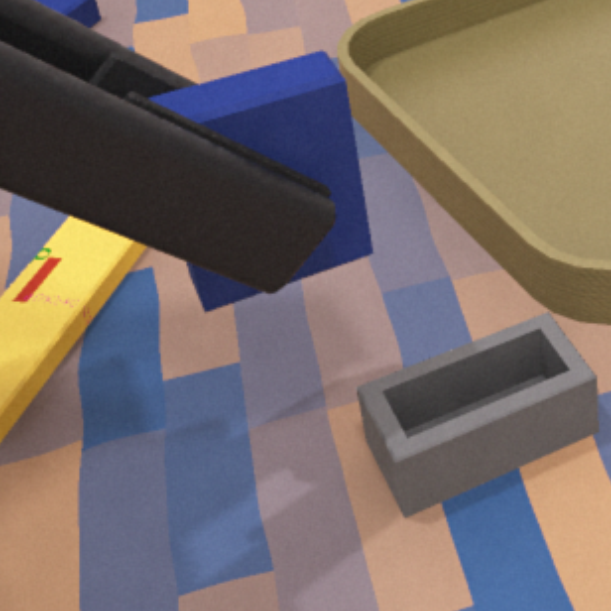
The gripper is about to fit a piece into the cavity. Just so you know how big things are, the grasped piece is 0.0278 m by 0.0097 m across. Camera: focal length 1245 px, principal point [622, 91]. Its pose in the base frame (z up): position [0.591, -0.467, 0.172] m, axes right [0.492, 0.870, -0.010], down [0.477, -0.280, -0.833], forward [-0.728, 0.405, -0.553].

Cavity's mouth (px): [476, 380]
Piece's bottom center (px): [283, 269]
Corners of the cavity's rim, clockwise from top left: [381, 391], [540, 328], [570, 370], [407, 438]
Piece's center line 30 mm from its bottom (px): [251, 119]
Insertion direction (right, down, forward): [0.01, 0.83, 0.55]
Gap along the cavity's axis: 21.1 mm
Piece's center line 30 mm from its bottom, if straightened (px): [251, 119]
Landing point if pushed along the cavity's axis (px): [303, 360]

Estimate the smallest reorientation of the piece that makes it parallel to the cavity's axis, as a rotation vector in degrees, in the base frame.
[0, 0, 0]

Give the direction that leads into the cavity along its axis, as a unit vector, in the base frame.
[0.00, 0.00, -1.00]

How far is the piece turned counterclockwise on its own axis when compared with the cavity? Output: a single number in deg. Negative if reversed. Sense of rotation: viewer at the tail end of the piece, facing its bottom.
0

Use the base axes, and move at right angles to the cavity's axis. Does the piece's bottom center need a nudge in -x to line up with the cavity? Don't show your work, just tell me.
No

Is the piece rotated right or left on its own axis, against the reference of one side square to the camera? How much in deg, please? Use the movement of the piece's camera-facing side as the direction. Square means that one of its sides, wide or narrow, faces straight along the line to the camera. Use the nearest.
Right, 9°

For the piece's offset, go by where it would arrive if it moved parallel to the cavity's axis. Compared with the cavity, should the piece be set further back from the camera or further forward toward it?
Further forward
